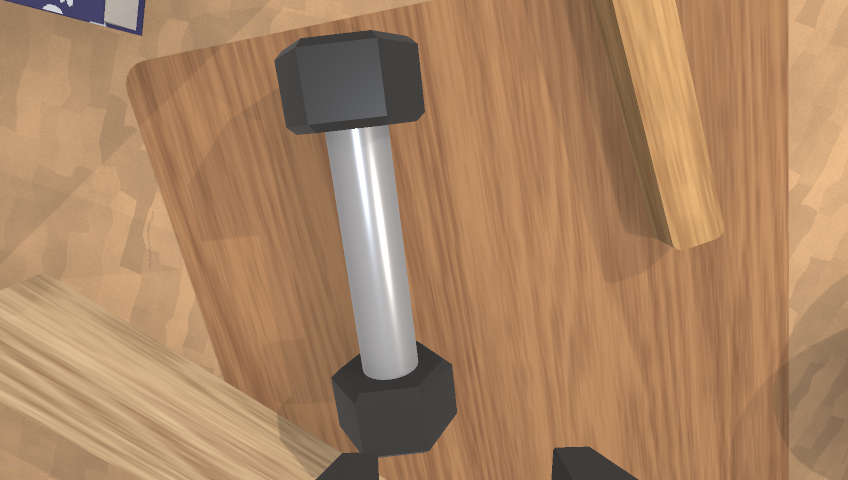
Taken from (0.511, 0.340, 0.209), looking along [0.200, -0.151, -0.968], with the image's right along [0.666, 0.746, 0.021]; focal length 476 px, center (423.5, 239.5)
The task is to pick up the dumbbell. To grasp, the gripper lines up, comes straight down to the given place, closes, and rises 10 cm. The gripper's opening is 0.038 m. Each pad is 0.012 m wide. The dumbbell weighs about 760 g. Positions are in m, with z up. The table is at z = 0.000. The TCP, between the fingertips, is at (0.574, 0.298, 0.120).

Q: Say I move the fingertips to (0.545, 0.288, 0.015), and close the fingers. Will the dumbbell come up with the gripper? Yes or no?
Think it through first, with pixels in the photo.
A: Open fingertips: (331, 263) and (421, 261)
Their height above the table: 0.015 m
Way in: clear.
The fingers overlap it by 0.020 m from their tips.
Width at the pads: 0.024 m
Once gripped, the pads press on it about 5° from head-on.
Weight: about 760 g
Center of mass: (374, 254), 0.006 m horizontally from the middle of where it's gripped
The pads can hold that.
Answer: Yes
